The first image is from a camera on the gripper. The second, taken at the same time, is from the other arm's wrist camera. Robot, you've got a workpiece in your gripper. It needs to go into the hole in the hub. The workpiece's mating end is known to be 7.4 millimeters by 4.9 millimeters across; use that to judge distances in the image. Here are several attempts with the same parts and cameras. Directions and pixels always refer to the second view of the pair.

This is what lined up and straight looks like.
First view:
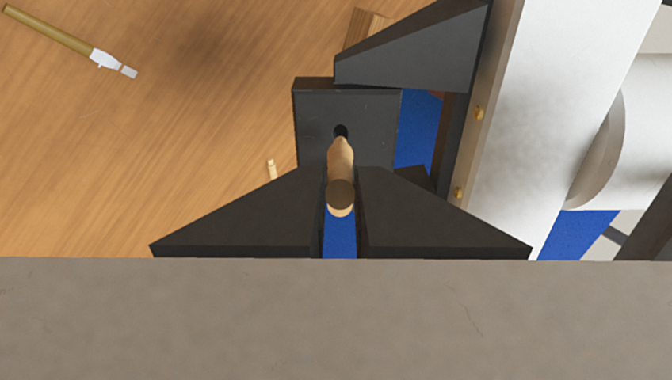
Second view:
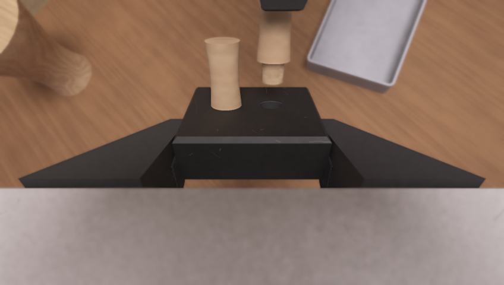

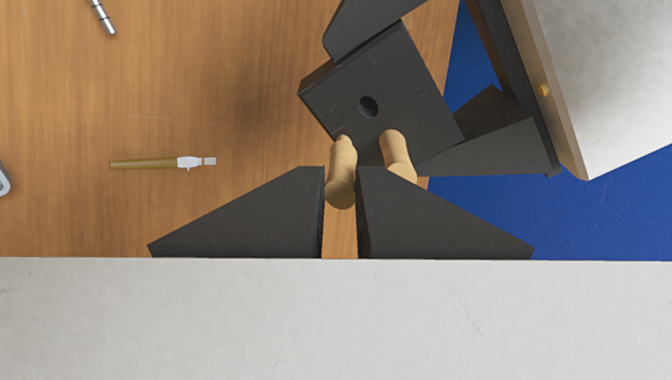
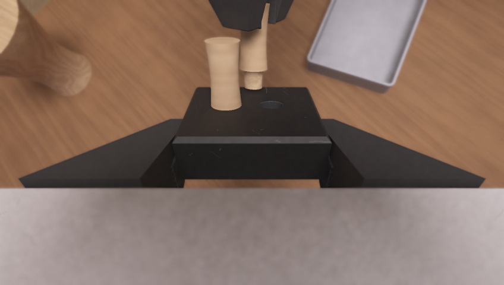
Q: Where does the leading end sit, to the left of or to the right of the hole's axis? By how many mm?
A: left, 6.9 mm
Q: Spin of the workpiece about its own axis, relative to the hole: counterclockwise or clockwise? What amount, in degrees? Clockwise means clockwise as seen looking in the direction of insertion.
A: clockwise, 10°
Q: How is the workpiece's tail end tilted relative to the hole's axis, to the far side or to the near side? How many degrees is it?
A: far side, 4°
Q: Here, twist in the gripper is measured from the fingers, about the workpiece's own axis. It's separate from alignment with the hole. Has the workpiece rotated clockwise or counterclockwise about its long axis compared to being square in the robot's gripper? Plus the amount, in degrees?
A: counterclockwise, 24°
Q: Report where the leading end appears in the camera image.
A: (253, 87)

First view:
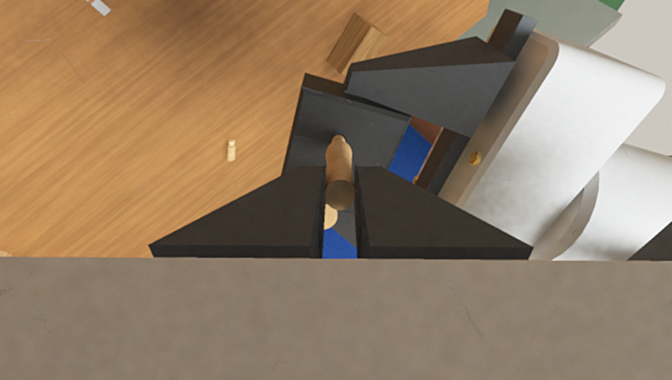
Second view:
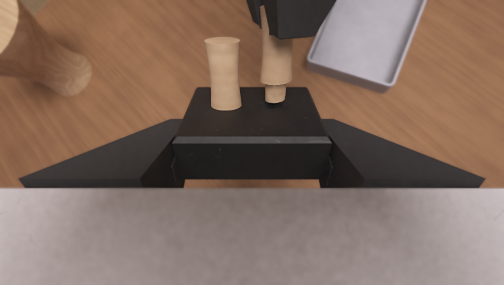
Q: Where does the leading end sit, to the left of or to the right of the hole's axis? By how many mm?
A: right, 1.3 mm
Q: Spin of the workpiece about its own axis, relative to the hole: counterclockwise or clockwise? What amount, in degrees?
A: counterclockwise, 14°
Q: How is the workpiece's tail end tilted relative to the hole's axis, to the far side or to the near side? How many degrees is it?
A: near side, 2°
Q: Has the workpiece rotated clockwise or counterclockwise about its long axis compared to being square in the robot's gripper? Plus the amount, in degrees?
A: clockwise, 2°
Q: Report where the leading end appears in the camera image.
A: (275, 99)

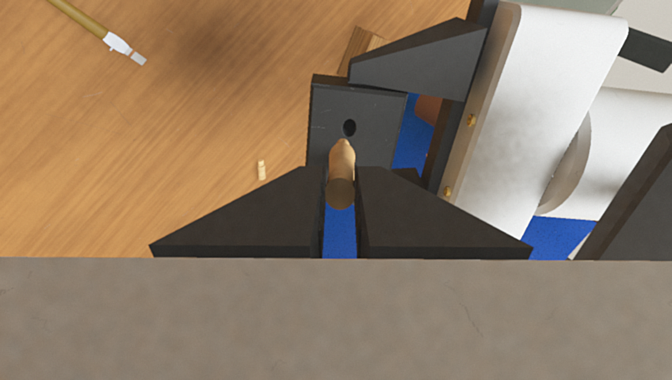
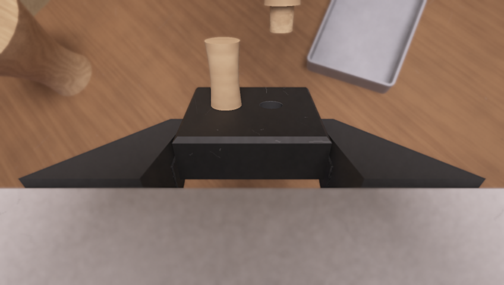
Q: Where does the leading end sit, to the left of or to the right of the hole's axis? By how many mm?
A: right, 1.9 mm
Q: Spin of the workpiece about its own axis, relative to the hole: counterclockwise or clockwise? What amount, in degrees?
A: counterclockwise, 6°
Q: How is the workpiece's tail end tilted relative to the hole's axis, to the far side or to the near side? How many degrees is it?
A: far side, 2°
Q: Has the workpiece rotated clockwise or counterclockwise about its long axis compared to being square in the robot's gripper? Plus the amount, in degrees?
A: clockwise, 1°
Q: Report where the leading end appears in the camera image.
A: (280, 31)

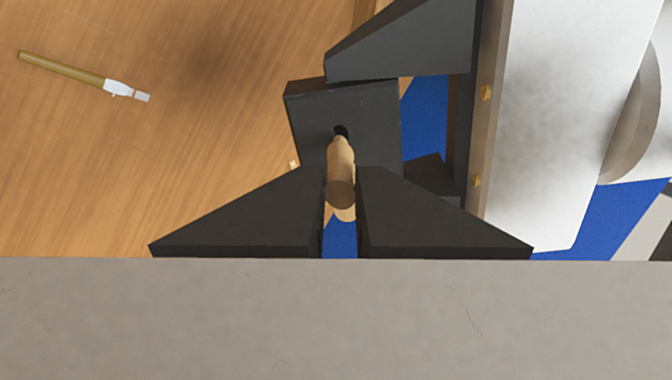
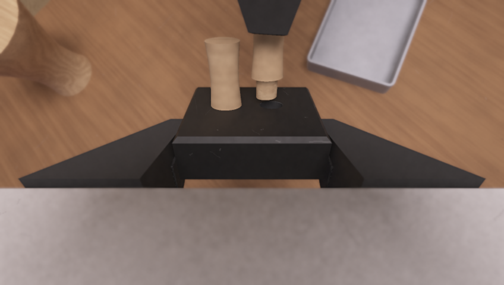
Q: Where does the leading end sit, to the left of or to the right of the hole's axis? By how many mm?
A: left, 1.8 mm
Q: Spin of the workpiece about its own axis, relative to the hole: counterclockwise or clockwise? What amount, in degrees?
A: counterclockwise, 12°
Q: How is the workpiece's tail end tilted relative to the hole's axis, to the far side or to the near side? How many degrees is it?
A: 0°
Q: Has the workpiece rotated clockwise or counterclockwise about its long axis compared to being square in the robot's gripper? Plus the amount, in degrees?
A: counterclockwise, 20°
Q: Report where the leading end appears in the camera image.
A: (266, 97)
